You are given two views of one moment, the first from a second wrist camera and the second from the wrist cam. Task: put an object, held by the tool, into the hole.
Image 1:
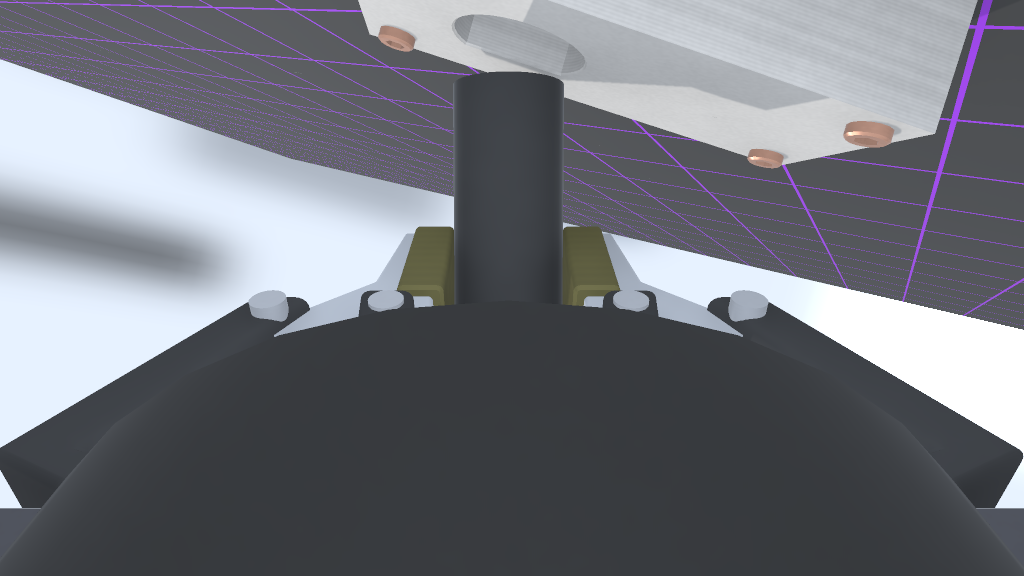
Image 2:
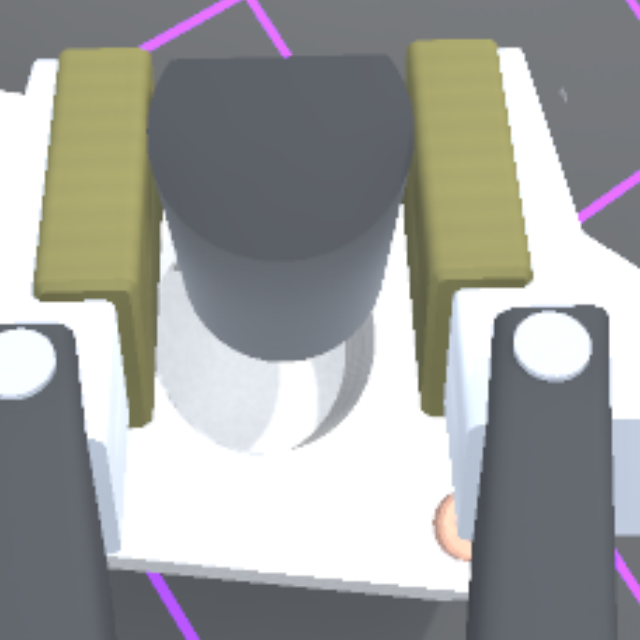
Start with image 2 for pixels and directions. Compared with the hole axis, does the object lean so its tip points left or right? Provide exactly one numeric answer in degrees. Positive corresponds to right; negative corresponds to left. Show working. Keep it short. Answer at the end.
Tip at [283, 258]
30 mm back along its center line: [281, 168]
If it were straight, that would be at [393, 180]
The difference has a component of 107.0 px left
At about 13.08 px/mm, that's 107.0 / 13.08 = 8.2 mm
Its back end leans asin(8.2 / 30) = 16° that way, so its tip points right
=> +16

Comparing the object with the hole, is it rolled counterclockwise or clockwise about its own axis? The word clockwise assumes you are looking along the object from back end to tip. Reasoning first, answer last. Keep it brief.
Across its tip, its midline runs from [182, 262] to [385, 255]
Matched to the hole, that would run from [182, 250] to [384, 267]
So it's rolled about 7° counterclockwise
=> counterclockwise

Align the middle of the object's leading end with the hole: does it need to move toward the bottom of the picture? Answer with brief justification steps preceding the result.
Tip at [283, 258], hole at [267, 333]
Gap along the axis ≈ 4.5 mm
Pushed straight in, it lands at [270, 268]
Its miss has a component of 64.9 px toward the top of the picture
Scale that way ≈ 11.09 px/mm
Offset = 64.9 / 11.09 = 5.9 mm
=> yes

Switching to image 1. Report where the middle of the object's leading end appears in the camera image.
[508, 86]

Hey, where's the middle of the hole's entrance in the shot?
[519, 48]

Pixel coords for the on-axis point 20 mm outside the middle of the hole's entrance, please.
[483, 174]

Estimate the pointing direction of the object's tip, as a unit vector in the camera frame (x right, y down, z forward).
[0.00, -1.00, -0.09]

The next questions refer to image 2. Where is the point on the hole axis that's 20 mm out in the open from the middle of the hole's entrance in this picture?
[332, 294]

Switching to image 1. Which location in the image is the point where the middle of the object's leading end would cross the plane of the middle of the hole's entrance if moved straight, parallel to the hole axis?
[515, 59]
